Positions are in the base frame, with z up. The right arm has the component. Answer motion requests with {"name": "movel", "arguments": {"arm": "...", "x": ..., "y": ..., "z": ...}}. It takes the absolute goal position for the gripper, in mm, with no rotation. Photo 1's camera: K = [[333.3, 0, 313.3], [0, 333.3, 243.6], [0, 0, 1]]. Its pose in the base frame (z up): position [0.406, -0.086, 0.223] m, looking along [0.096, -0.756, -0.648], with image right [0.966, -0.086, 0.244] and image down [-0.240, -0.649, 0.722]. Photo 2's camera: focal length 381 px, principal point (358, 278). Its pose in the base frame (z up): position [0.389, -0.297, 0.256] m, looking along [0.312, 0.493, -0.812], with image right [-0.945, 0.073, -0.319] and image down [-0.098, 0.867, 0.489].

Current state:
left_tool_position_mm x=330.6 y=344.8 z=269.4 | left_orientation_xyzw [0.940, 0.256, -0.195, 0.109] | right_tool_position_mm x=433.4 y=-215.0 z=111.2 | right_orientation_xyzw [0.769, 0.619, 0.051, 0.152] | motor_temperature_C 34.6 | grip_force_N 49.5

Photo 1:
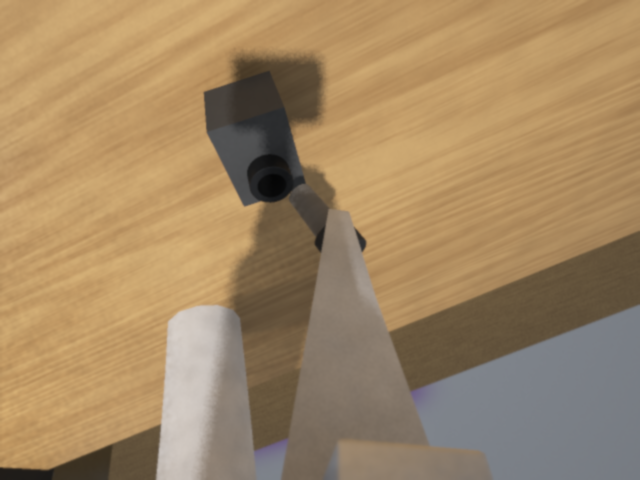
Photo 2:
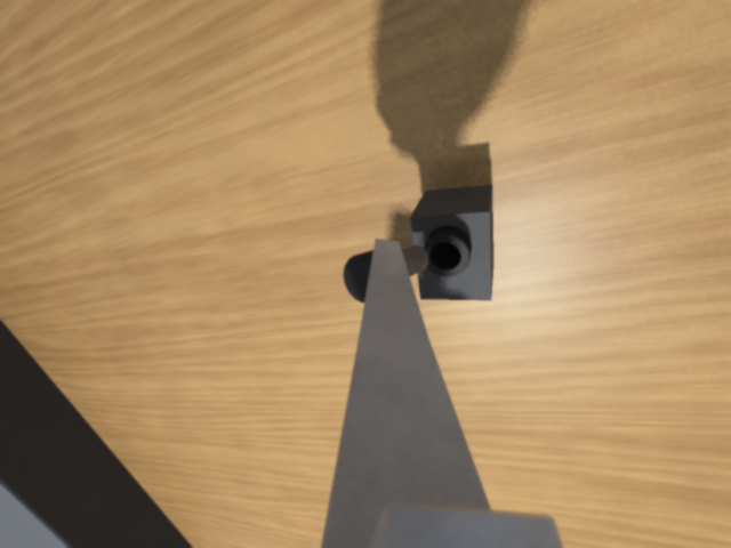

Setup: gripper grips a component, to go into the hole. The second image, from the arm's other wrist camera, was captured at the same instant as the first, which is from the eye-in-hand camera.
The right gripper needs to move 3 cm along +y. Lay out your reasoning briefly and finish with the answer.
Now at x=433.4 y=-215.0 z=111.2
Move by x=0.0 y=30.0 z=0.0
x: 433.4 + 0.0 = 433.4
y: -215.0 + 30.0 = -185.0
z: 111.2 + 0.0 = 111.2
Answer: {"name": "movel", "arguments": {"arm": "right", "x": 433.4, "y": -185.0, "z": 111.2}}
